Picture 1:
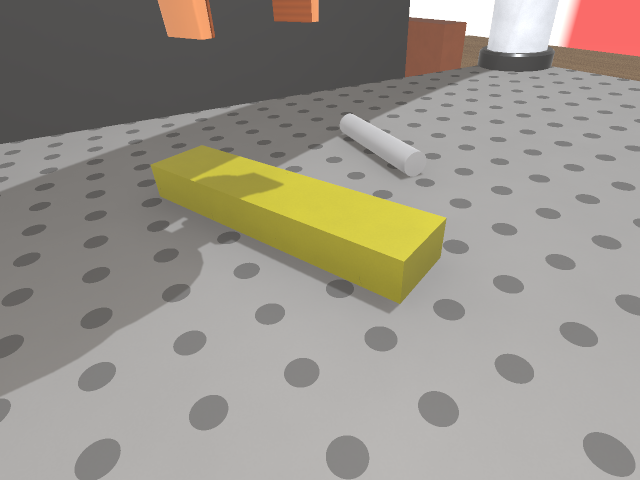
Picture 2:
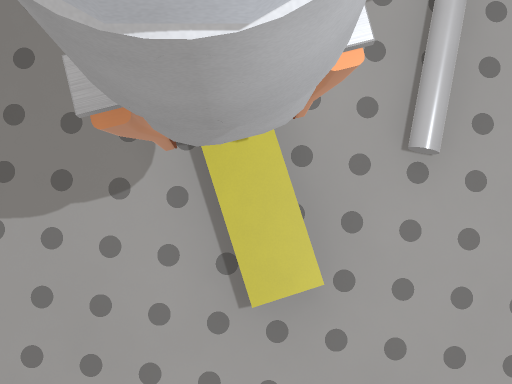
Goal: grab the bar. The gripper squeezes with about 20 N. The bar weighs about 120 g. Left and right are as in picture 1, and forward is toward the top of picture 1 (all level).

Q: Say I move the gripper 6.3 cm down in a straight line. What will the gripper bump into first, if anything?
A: Nothing
